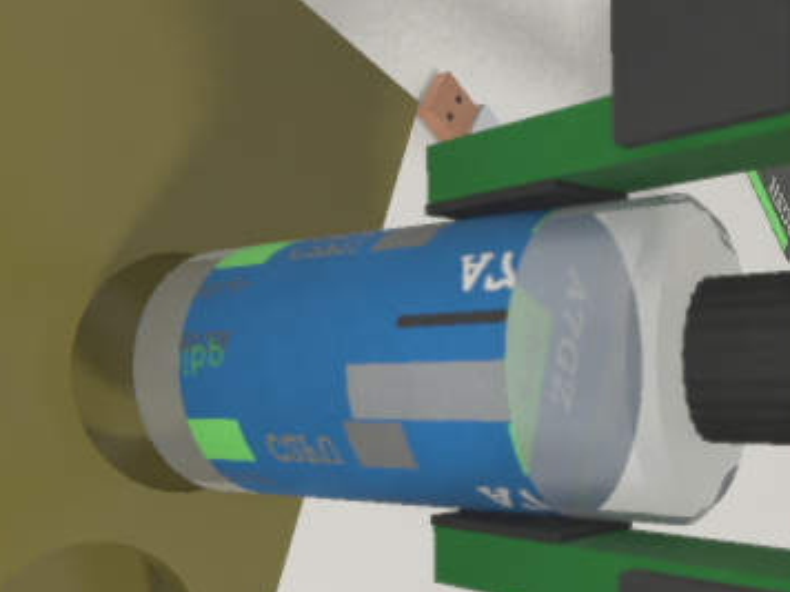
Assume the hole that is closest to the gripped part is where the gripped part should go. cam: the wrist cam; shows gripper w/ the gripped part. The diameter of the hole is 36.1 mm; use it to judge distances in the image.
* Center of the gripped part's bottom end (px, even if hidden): [222, 371]
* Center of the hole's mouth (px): [187, 372]
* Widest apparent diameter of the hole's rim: 240 px
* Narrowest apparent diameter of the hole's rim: 213 px
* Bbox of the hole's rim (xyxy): [70, 252, 284, 492]
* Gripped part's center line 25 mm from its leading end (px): [360, 368]
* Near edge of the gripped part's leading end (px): [136, 373]
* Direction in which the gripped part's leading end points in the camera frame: [-0.83, 0.00, 0.55]
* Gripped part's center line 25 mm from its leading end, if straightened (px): [337, 368]
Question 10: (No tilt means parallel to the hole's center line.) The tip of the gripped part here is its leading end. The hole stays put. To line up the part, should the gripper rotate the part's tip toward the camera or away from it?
Rotate the tip 9° away from the camera.
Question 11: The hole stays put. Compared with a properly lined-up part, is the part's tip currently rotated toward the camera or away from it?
The tip is rotated 9° toward the camera.
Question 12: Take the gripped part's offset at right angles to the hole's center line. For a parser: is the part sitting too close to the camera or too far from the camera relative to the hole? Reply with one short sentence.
It is too close to the camera.
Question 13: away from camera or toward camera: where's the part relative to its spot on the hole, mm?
toward camera, 1 mm
